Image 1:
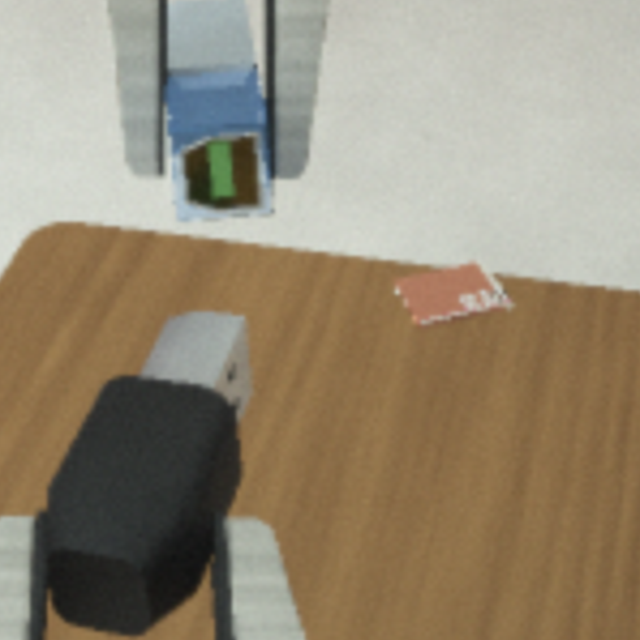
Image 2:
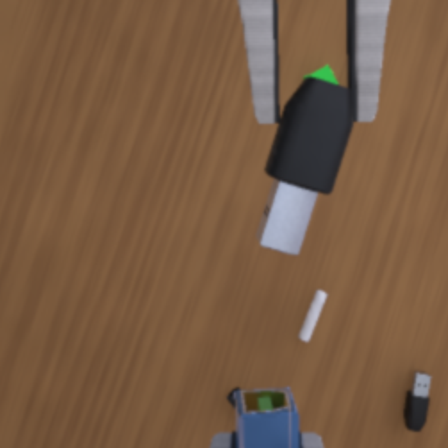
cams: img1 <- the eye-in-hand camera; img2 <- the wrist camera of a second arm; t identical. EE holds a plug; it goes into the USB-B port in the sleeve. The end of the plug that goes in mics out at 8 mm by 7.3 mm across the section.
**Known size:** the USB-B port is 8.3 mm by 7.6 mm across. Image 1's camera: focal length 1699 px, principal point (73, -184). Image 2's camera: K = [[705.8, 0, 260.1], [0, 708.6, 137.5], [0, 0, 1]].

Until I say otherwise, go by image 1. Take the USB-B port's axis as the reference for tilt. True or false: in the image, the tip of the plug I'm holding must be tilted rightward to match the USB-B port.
False
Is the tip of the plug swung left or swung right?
It's swung right.
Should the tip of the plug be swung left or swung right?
It should be swung left.
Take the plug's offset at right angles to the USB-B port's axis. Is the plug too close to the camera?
No.
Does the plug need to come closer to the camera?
Yes.
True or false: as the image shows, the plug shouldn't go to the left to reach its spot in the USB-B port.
True
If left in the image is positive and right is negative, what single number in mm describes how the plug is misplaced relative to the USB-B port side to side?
+2.8 mm
